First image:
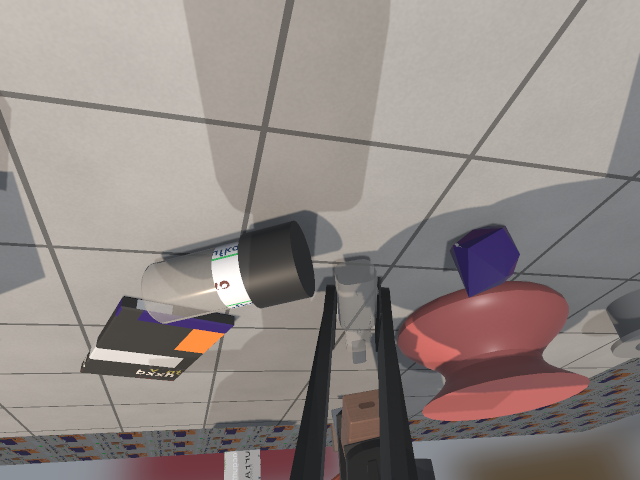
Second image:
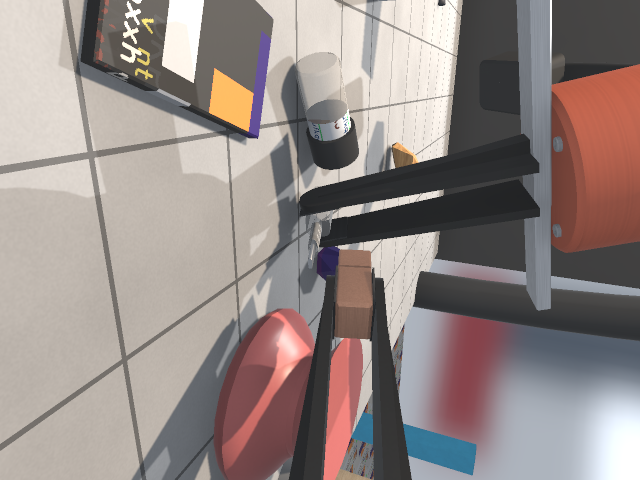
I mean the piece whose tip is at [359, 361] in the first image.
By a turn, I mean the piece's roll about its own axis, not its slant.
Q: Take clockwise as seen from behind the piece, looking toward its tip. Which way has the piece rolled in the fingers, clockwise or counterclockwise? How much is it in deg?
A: Counterclockwise, 13°
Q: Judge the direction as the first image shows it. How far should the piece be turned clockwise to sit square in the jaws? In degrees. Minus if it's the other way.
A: +13
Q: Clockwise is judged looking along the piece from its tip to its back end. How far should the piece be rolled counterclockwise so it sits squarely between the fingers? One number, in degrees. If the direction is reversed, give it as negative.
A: +13
